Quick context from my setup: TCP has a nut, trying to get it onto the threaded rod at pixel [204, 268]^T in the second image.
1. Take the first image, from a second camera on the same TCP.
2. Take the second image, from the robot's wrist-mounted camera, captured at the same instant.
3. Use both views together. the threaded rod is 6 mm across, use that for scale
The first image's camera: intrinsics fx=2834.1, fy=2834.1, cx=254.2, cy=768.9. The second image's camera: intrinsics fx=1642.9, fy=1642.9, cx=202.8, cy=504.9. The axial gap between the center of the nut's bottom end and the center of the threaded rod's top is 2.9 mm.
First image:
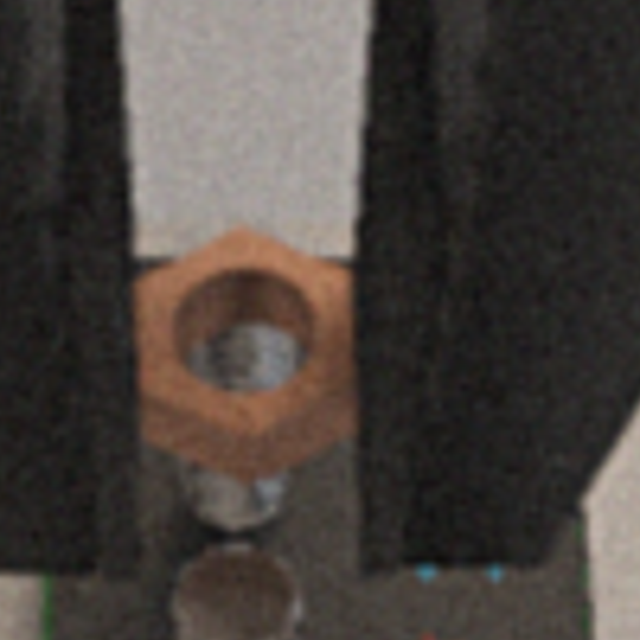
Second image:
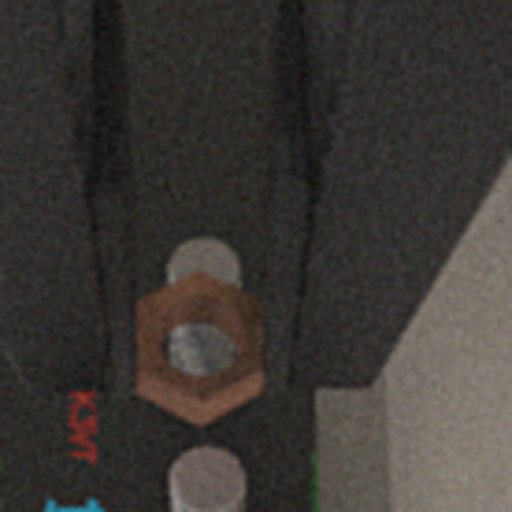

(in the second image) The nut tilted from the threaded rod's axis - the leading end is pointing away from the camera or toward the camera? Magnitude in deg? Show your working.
Leading end at x=198, y=361
10 mm back along its center line: x=204, y=307
If it were straight, that would be at x=198, y=307
The difference has a component of 0.4 px away from the camera
At about 12.46 px/mm, that's 0.4 / 12.46 = 0.0 mm
Its upper end leans asin(0.0 / 10) = 0° that way
Answer: 0 deg
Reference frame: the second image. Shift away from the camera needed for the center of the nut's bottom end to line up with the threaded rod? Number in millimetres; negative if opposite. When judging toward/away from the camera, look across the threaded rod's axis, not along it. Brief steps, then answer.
The second image: leading end at x=198, y=361, threaded rod at x=204, y=268
The first image: leading end at x=249, y=387, threaded rod at x=237, y=598
Let g be the gap along the axis, d the offset away from the second image's camera, and s the offset to the right in the second image
s ≈ -0.4 mm
In the second image it looks -7.3 mm out along the axis: 0.45 g + 0.89 d = -7.3
In the first image it looks 9.8 mm out along the axis: 0.45 g - 0.89 d + 0.01 s = 9.8
Solving: g = 2.8 mm, d = -9.6 mm
Answer: 9.6
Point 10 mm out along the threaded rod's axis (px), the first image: x=237, y=494
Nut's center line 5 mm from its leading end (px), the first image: x=244, y=330
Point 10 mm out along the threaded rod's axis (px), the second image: x=204, y=210
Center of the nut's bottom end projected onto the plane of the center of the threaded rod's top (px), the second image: x=198, y=376
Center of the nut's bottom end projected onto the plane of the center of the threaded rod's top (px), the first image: x=248, y=418
